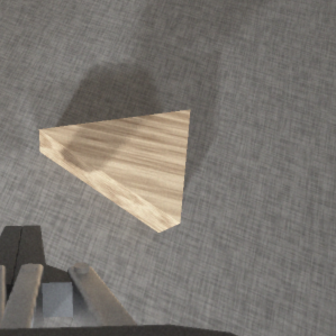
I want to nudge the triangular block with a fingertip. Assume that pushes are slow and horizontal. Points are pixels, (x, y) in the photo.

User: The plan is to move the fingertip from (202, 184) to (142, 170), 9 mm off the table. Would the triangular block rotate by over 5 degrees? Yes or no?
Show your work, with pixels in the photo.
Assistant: In the photo, it goes mostly left.
The center of mass is at (128, 161). Projected to the push's height, it's at (124, 166).
The push's line passes through the center of mass.
Pushing left, through the center of mass, slides it with almost no turn.
Answer: No
